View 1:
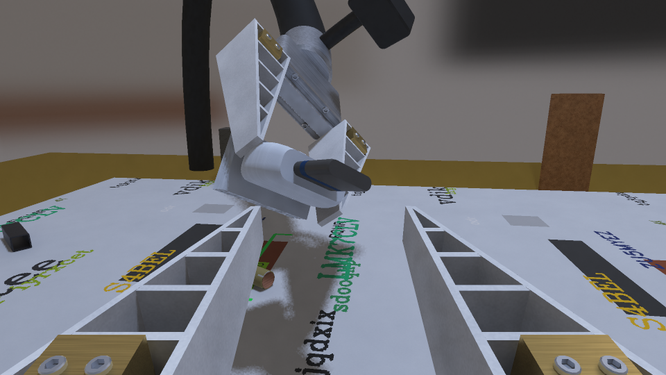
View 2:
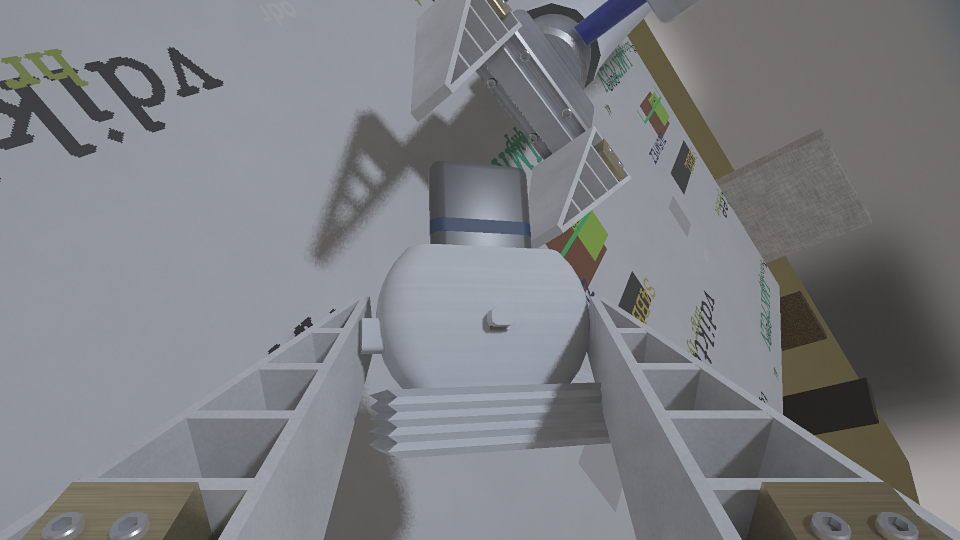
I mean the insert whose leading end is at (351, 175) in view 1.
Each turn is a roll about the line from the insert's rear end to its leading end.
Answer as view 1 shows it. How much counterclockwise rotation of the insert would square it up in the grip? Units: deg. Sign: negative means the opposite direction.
-18
